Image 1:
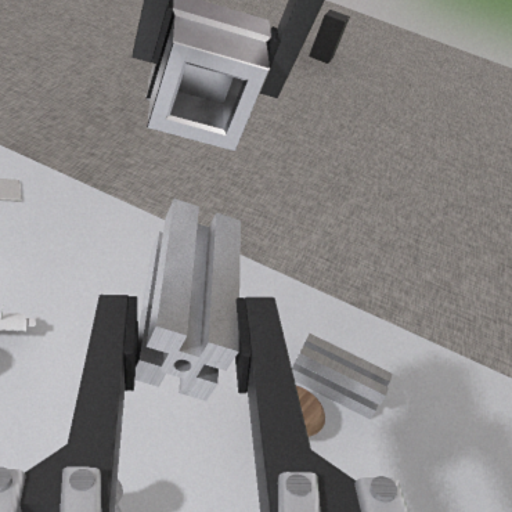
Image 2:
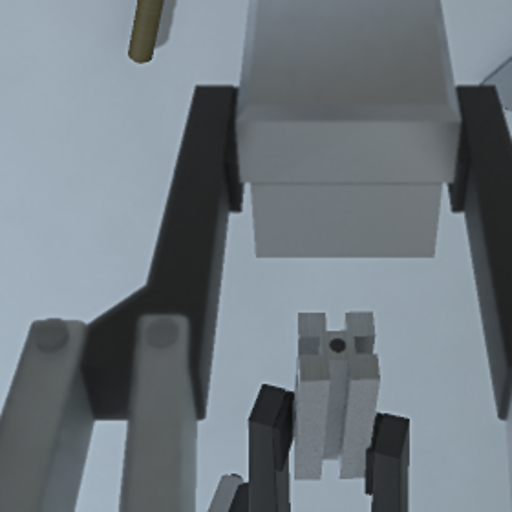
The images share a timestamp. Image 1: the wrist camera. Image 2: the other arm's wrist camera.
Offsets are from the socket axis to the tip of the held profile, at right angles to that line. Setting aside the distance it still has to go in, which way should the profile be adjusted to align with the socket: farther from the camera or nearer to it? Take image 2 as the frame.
Nearer
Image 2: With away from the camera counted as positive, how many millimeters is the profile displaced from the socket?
7.6 mm
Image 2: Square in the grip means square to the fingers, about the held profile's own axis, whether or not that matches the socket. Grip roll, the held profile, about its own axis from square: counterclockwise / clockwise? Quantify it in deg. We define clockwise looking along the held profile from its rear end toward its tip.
Clockwise, 18.8°
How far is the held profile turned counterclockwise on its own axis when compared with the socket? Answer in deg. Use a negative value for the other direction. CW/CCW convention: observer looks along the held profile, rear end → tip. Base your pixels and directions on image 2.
-3.1
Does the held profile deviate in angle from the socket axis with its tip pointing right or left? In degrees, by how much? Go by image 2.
Right, 2.7°
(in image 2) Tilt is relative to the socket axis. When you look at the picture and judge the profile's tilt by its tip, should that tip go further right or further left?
The tip should go further left.
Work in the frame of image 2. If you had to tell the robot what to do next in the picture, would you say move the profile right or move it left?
I'd say move it right.
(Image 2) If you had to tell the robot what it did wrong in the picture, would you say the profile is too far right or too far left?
I'd say it's too far left.
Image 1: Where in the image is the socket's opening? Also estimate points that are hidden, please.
[205, 99]
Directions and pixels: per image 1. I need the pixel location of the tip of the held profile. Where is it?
[194, 235]
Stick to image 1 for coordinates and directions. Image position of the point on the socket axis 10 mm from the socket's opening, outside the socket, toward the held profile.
[205, 114]
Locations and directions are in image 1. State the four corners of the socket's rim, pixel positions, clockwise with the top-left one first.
[186, 65], [243, 81], [224, 131], [169, 116]
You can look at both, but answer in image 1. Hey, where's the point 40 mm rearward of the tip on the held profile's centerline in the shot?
[185, 336]
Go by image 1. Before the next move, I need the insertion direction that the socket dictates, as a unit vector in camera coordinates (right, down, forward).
[0.06, -0.69, 0.73]
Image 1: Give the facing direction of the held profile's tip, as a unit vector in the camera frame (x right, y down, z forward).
[0.11, -0.67, 0.74]
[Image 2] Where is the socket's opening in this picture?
[343, 192]
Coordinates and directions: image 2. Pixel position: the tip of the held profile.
[337, 345]
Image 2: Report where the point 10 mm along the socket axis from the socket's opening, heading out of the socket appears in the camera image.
[343, 224]
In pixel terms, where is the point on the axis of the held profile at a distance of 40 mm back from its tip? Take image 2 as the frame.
[329, 427]
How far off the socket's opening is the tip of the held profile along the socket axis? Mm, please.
65.9 mm
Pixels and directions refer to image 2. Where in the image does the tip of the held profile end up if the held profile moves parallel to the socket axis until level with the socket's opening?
[340, 165]
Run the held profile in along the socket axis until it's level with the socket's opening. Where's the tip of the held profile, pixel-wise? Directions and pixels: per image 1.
[197, 117]
